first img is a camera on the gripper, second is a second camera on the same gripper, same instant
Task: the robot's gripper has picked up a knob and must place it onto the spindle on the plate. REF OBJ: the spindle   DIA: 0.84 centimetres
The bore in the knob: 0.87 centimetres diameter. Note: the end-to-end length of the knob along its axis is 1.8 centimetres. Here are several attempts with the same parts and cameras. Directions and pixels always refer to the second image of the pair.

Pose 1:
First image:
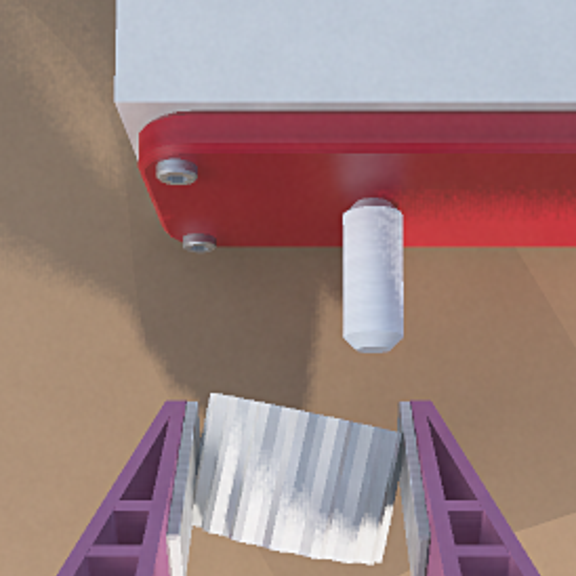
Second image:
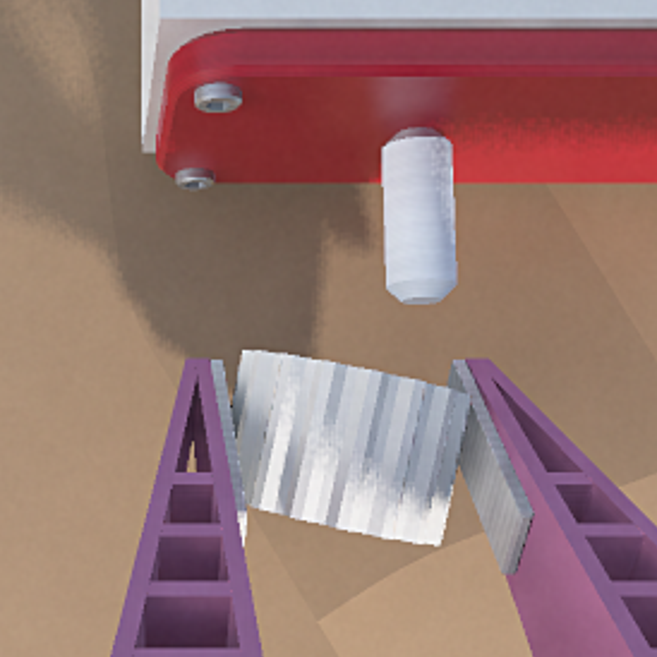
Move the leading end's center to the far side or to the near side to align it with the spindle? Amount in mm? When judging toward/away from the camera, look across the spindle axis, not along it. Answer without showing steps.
Far side, 4.8 mm
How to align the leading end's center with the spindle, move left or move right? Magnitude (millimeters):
Right, 8.1 mm

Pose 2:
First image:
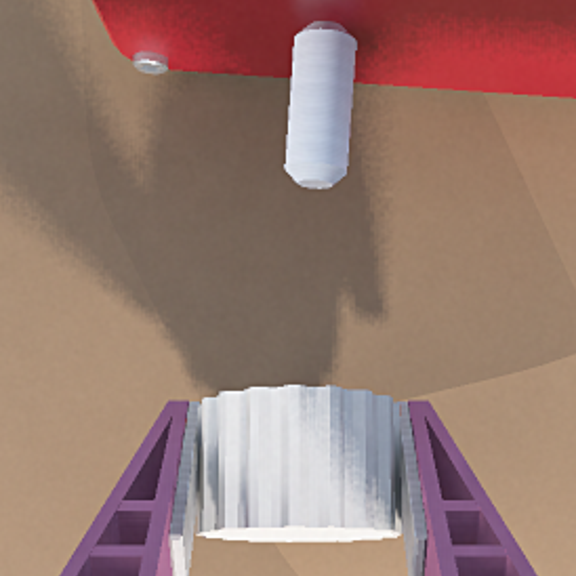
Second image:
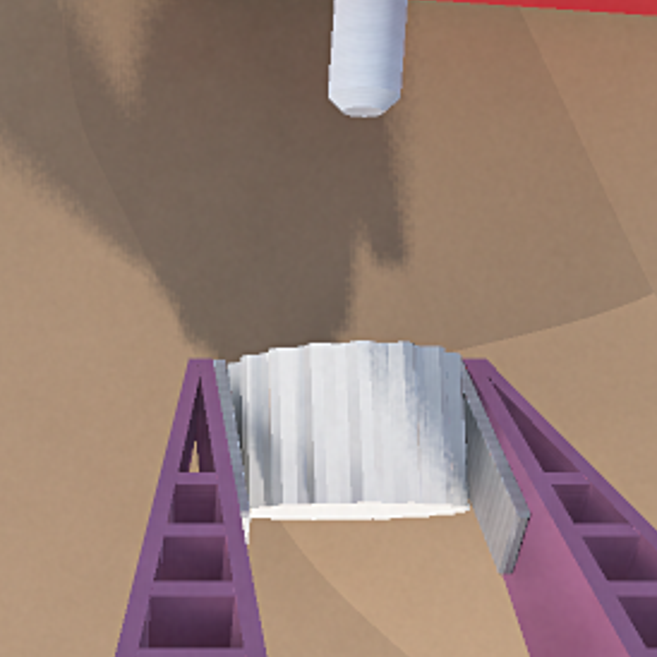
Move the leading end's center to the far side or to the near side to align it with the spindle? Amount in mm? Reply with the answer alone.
Near side, 1.3 mm
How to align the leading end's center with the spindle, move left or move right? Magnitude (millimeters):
Right, 0.2 mm

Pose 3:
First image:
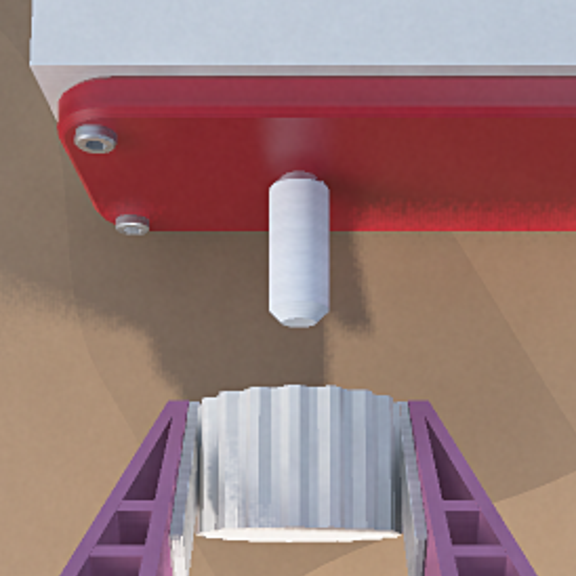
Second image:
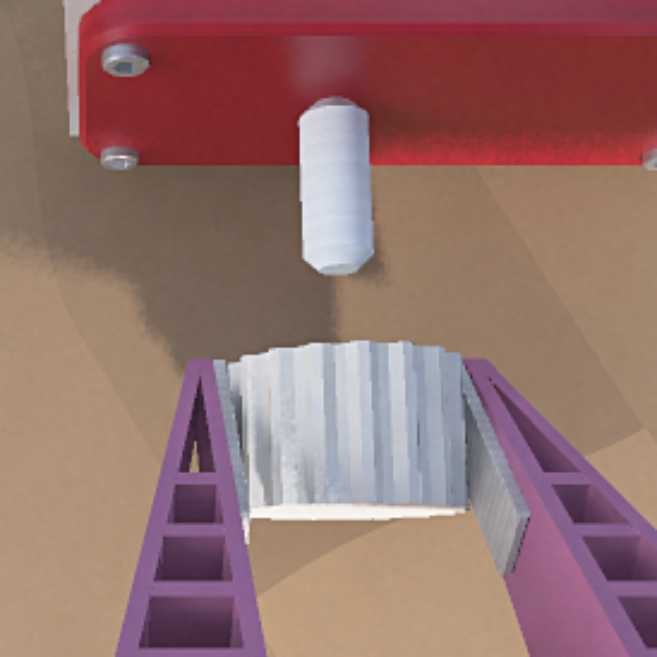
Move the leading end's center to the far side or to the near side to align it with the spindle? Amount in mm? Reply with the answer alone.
0.0 mm
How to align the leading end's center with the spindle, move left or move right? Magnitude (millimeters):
0.0 mm
